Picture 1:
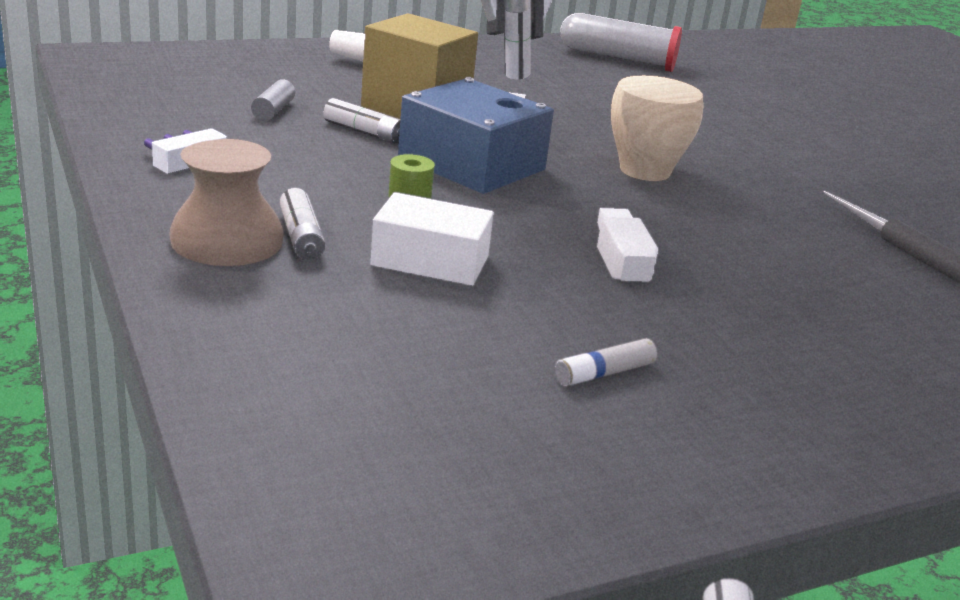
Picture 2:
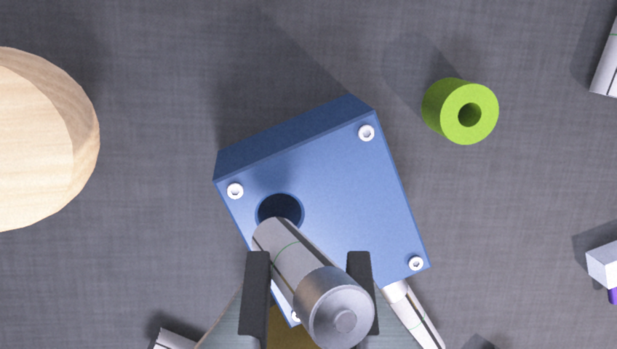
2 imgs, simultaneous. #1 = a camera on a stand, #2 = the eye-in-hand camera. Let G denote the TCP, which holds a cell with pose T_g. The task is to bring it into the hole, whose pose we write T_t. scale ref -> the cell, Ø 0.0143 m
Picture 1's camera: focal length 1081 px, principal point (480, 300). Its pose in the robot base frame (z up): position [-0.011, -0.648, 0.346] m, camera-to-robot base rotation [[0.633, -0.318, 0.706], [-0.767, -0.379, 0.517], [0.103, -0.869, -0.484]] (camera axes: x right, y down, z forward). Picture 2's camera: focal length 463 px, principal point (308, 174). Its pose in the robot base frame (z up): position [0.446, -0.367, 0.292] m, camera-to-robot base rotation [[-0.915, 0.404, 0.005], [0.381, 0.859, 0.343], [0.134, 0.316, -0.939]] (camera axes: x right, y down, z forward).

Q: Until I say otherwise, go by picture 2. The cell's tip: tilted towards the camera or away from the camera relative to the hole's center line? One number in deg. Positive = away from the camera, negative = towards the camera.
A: 5
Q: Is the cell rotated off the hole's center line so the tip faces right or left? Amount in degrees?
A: 13° left
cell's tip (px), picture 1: (517, 73)
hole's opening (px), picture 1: (510, 103)
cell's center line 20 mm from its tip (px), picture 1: (517, 40)
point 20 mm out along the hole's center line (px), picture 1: (514, 68)
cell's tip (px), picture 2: (274, 239)
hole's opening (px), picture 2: (279, 214)
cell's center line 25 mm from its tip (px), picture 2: (302, 271)
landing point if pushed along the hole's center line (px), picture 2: (271, 217)
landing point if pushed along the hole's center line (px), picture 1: (514, 102)
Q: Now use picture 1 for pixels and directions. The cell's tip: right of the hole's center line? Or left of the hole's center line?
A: right
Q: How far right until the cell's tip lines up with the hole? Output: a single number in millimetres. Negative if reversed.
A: -2.1
